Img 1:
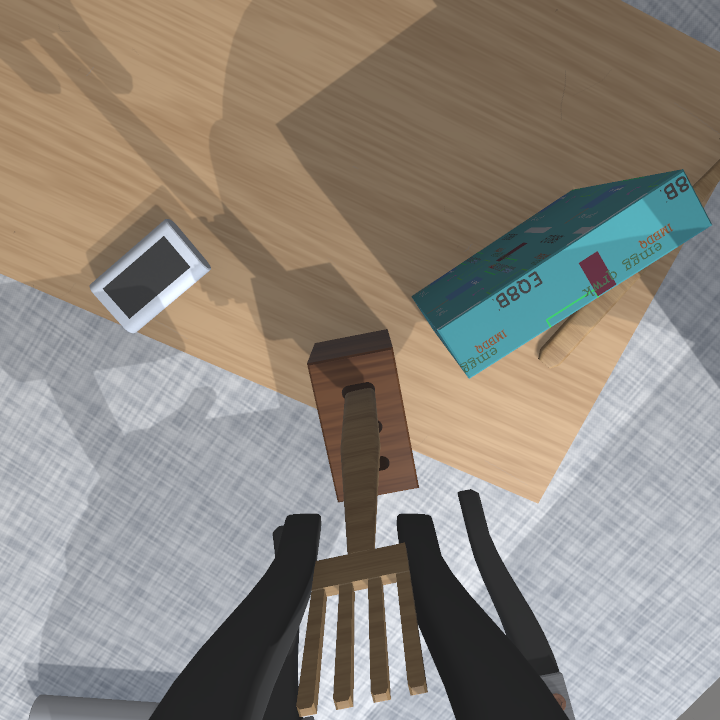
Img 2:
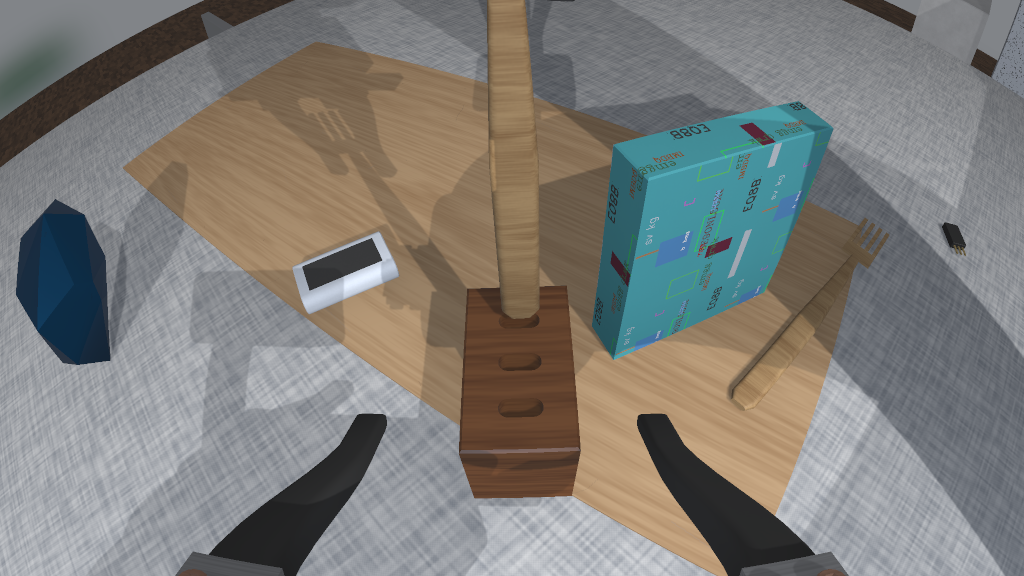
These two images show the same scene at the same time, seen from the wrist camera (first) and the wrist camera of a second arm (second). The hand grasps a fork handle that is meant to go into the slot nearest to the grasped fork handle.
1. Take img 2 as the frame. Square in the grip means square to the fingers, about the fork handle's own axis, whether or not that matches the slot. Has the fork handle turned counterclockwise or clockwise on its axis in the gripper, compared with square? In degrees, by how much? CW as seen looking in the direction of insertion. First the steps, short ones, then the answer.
Across its leading end, its midline runs from x=509, y=315 to x=531, y=314
Square in the fingers, that would run from x=510, y=313 to x=531, y=316
So it's rolled about 13° counterclockwise
Answer: Counterclockwise, 13 degrees
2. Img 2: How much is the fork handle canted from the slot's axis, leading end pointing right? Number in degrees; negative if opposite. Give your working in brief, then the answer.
Leading end at x=520, y=314
50 mm back along its center line: x=515, y=198
If it were straight, that would be at x=515, y=198
The difference has a component of 0.0 px right
At about 3.86 px/mm, that's 0.0 / 3.86 = 0.0 mm
Its rear end leans asin(0.0 / 50) = 0° that way
Answer: 0
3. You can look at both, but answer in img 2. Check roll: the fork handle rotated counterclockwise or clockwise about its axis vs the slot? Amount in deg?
Counterclockwise, 2 degrees
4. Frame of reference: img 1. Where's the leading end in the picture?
x=360, y=393
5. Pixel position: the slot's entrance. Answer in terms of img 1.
x=358, y=391
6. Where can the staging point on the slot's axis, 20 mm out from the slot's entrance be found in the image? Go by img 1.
x=358, y=405
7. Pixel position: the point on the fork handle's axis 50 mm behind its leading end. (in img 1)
x=360, y=435
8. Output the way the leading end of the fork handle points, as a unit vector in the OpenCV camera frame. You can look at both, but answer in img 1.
[0.00, -0.22, 0.97]
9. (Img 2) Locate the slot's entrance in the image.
x=519, y=320
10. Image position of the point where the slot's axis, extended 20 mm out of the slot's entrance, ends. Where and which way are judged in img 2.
x=517, y=281
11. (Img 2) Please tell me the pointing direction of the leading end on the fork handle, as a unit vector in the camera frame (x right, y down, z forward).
[0.04, 0.64, 0.77]
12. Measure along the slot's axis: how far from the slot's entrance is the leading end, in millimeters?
3.2 mm
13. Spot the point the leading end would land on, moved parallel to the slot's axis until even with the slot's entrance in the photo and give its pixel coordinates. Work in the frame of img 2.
x=521, y=320
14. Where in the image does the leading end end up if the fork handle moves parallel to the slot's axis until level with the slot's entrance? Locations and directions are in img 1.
x=360, y=391
